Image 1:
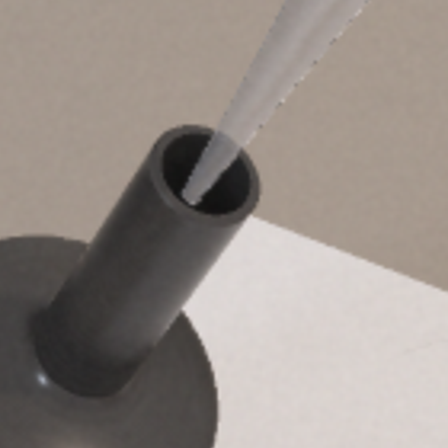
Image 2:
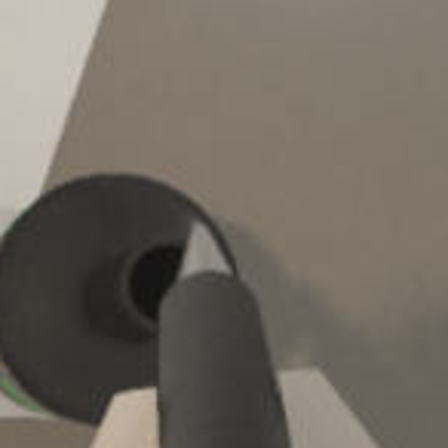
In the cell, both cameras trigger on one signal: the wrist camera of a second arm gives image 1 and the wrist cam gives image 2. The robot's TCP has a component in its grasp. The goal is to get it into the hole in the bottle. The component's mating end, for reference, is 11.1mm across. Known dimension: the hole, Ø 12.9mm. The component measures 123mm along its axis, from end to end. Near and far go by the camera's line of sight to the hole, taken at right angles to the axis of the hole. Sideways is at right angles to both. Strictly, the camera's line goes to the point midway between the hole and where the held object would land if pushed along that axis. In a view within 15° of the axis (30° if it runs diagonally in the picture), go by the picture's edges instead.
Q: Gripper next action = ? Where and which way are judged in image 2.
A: Tilt the component's tail end 9° to the right and 18° toward the top of the picture, pivoting on its leading end. Move the component 4.1 mm to the left and 8.4 mm toward the bottom of the picture. Then slide it straight in.
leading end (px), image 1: (188, 198)
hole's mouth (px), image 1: (206, 173)
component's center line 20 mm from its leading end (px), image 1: (264, 87)
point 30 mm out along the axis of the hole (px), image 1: (291, 49)
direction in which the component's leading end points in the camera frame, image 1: [-0.44, 0.77, 0.46]
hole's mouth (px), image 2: (167, 284)
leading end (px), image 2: (199, 230)
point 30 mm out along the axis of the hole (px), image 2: (202, 274)
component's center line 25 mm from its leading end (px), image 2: (203, 270)
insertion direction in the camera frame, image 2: [-0.24, 0.10, 0.97]
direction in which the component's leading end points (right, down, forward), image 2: [-0.08, -0.21, 0.97]
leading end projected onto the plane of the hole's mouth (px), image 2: (193, 233)
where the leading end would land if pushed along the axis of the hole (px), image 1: (175, 218)
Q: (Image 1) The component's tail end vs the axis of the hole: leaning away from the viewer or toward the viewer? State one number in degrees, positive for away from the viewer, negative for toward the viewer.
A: 20
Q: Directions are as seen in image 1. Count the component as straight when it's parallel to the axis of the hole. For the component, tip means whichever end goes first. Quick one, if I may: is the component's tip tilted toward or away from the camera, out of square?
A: Toward
